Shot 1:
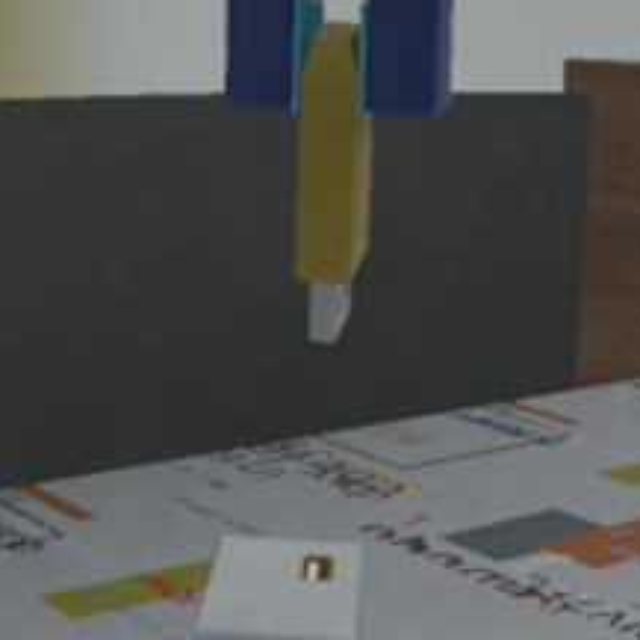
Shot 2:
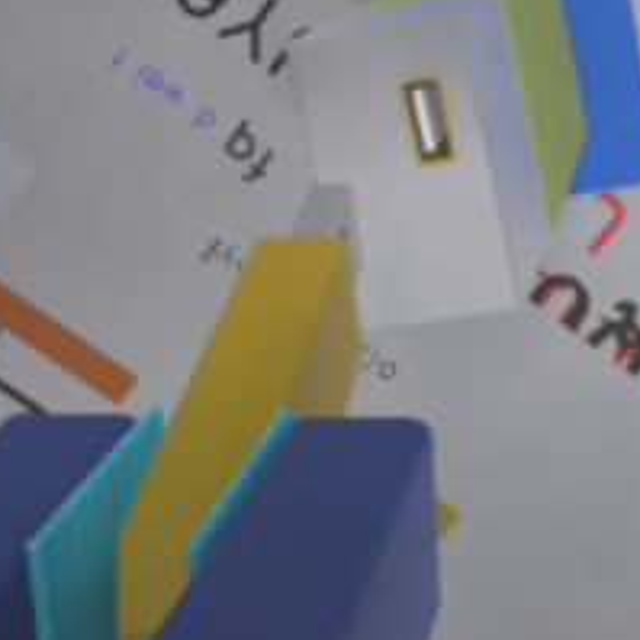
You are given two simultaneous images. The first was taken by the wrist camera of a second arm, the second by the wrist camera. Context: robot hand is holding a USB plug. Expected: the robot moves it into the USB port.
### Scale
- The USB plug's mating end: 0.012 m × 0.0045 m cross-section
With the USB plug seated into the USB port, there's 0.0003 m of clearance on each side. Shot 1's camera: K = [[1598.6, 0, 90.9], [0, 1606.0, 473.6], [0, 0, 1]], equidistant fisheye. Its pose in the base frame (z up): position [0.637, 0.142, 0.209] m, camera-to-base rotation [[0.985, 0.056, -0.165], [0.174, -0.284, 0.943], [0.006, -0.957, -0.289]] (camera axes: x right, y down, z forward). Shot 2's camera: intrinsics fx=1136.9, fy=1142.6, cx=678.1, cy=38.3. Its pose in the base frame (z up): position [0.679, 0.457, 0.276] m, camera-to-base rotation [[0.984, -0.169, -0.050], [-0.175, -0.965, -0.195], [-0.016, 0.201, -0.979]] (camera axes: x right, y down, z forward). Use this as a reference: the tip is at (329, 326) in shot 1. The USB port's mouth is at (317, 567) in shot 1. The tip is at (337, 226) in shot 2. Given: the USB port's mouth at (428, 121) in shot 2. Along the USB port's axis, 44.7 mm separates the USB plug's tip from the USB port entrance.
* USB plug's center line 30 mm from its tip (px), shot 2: (263, 425)
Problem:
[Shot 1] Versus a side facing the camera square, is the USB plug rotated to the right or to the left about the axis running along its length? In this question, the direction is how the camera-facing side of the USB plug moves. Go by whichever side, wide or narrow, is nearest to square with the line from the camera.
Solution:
left
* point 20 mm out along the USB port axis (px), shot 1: (323, 462)
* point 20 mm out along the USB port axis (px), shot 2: (394, 161)
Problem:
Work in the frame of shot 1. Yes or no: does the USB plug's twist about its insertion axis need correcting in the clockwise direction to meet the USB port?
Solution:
No
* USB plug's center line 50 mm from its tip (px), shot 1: (338, 52)
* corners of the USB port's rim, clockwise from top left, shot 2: (403, 84), (435, 78), (453, 157), (421, 163)
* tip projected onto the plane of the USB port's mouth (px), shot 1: (317, 567)
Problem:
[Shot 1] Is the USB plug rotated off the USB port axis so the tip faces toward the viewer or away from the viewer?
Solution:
away
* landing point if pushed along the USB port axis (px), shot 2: (428, 120)
